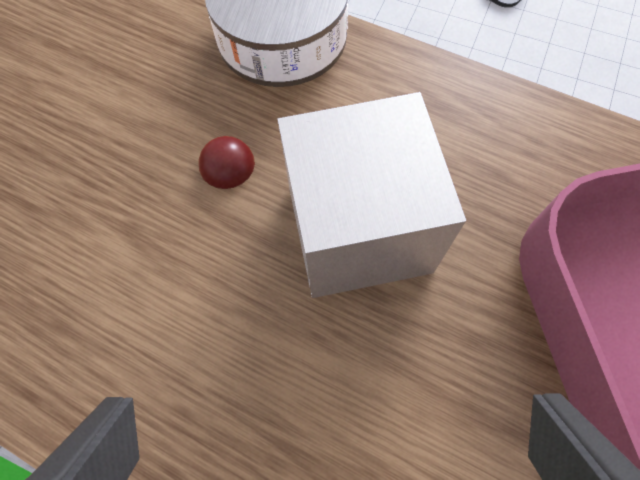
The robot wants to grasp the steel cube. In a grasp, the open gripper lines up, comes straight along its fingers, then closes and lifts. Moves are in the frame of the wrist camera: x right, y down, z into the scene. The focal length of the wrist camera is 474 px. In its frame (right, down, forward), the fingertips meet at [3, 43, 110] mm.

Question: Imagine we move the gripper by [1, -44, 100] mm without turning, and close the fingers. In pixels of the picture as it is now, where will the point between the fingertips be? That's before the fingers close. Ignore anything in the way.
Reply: [329, 238]

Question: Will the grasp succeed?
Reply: No.

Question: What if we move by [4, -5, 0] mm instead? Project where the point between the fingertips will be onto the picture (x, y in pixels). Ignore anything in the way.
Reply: [347, 406]

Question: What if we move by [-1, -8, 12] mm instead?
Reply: [328, 376]

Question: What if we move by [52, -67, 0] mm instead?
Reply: [557, 136]

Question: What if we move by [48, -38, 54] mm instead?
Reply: [467, 254]

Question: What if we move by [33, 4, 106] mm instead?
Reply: [397, 344]
